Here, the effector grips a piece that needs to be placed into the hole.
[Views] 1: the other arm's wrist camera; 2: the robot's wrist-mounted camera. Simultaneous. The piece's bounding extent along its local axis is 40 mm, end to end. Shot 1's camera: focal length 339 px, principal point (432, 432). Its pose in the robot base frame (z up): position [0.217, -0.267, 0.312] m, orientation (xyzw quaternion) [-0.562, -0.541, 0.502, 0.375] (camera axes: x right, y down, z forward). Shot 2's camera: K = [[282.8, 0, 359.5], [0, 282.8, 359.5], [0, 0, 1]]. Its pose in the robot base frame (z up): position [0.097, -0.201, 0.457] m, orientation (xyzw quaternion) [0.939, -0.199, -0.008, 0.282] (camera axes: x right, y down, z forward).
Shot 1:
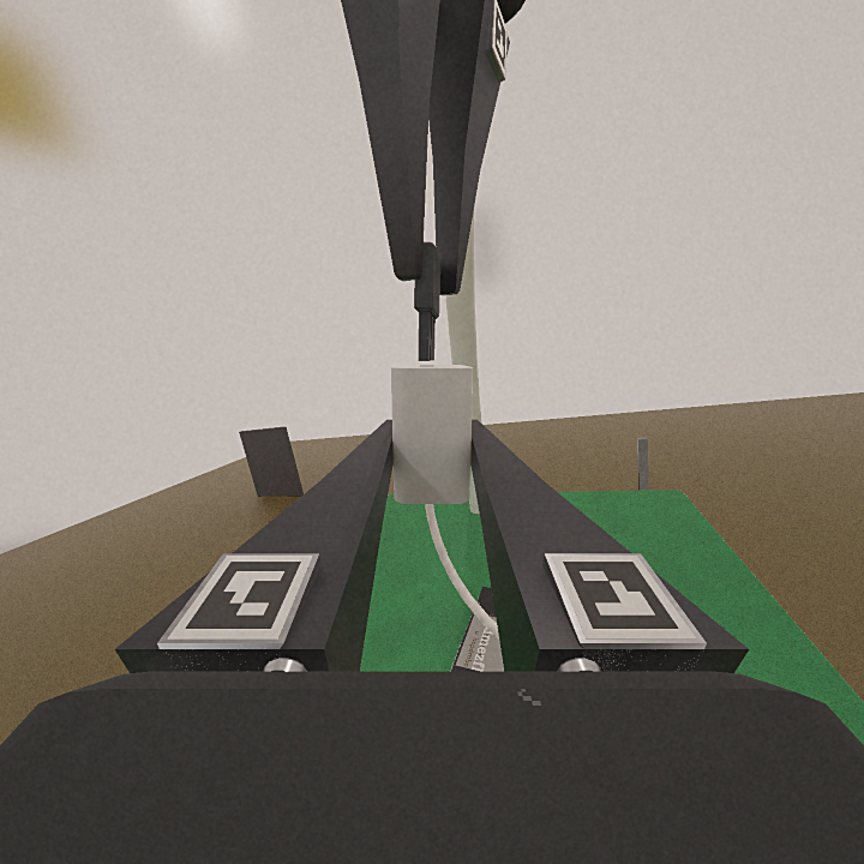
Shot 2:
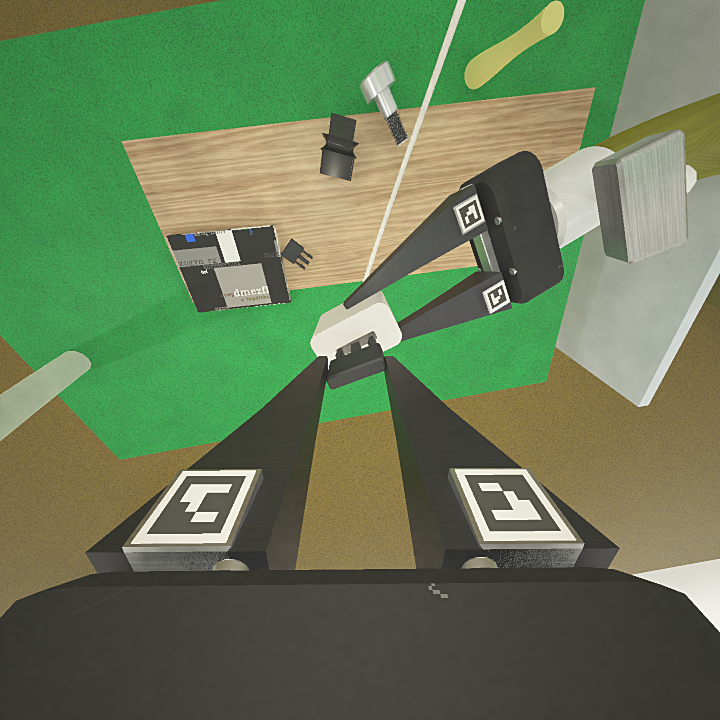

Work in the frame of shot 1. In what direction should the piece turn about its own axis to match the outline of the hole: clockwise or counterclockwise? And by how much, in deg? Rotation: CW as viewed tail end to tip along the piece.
Counterclockwise, 6°

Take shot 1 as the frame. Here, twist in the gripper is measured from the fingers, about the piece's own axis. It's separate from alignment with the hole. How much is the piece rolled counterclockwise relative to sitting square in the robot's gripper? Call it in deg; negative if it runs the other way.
+23

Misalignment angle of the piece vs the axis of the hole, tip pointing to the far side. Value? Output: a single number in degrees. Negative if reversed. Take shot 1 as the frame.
+1

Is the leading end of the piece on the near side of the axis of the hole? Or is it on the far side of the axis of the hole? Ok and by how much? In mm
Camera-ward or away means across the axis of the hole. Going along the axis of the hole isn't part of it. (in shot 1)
0.0 mm

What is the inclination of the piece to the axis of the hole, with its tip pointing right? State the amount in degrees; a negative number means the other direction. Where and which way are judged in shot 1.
-2

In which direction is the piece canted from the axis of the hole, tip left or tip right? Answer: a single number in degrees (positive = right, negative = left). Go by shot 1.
-2
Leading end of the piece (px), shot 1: (426, 360)
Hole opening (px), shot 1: (426, 365)
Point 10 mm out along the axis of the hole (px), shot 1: (426, 340)
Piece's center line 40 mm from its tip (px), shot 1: (429, 254)
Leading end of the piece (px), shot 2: (356, 345)
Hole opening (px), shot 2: (356, 344)
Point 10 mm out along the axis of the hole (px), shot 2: (356, 350)
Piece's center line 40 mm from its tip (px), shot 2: (356, 374)
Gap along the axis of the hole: 2.1 mm
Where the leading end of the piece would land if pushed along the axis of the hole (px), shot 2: (356, 344)
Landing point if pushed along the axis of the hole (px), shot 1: (426, 365)

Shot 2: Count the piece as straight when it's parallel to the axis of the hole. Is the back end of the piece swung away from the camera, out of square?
No

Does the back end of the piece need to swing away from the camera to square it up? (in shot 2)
Yes
